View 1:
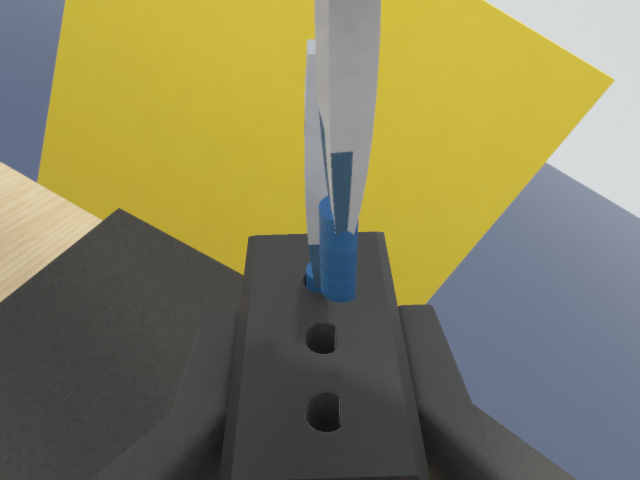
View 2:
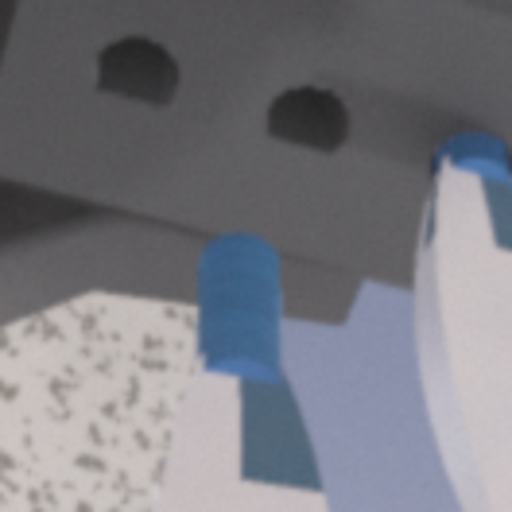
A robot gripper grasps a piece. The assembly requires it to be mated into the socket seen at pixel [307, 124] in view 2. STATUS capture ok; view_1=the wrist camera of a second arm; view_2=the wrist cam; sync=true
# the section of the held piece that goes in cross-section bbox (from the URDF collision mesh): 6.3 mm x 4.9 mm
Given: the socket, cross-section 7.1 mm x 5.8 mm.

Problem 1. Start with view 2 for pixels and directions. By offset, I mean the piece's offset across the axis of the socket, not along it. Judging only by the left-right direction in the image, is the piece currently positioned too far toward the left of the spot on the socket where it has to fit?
Yes

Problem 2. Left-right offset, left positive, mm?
5.7 mm

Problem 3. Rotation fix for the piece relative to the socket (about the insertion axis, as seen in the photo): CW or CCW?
CW

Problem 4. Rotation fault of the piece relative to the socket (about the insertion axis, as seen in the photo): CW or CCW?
CCW

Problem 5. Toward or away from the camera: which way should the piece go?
Toward the camera

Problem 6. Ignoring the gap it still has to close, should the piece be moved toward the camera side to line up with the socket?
Yes
